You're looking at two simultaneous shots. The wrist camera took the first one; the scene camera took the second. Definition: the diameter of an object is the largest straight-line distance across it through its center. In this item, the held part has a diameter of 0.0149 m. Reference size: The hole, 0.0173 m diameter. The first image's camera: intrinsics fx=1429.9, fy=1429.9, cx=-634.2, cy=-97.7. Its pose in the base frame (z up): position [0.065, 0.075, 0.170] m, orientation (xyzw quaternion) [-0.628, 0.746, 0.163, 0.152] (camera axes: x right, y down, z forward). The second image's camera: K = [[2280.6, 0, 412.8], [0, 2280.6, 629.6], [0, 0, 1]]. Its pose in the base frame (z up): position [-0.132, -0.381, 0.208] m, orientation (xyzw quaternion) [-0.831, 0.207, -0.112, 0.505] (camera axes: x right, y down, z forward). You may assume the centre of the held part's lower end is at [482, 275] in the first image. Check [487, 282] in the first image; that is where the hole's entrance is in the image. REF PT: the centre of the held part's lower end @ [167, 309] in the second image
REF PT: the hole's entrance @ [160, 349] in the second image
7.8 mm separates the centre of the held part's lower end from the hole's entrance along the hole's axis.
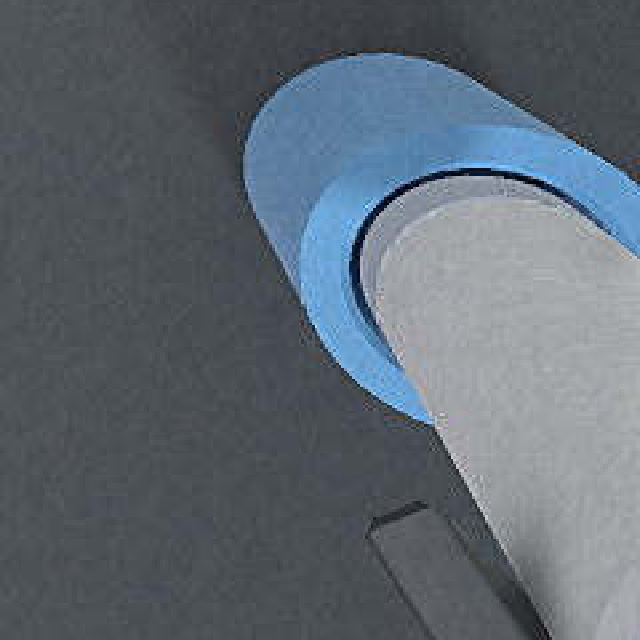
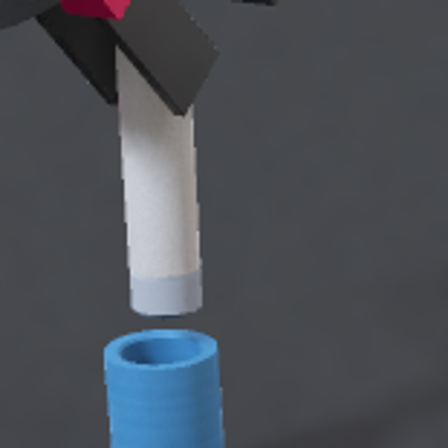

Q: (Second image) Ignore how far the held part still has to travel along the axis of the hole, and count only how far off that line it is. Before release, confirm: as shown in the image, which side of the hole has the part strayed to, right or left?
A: Right

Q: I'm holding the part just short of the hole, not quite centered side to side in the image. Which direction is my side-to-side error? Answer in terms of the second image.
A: Rightward.

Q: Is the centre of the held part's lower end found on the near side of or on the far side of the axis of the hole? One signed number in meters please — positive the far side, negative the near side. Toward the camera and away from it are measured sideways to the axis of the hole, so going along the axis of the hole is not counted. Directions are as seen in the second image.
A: 0.0025

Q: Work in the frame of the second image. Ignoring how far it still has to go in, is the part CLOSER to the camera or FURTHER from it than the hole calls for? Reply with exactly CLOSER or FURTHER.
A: FURTHER

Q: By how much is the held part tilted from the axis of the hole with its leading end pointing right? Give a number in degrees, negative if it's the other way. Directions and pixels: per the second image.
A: -1

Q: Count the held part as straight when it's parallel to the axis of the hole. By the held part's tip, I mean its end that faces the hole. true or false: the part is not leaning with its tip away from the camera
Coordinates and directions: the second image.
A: true

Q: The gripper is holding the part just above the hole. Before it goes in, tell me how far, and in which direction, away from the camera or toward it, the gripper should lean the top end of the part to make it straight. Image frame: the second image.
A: 3 degrees, toward the camera
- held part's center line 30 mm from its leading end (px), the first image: [607, 420]
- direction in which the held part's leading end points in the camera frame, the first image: [0.47, -0.03, 0.88]
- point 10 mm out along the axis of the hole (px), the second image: [156, 304]
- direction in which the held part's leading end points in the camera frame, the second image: [0.01, 0.91, 0.42]
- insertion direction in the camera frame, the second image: [0.02, 0.88, 0.47]
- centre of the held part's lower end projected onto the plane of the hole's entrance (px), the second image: [170, 344]
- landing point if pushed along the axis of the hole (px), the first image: [455, 246]

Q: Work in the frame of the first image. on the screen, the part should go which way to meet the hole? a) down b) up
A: a
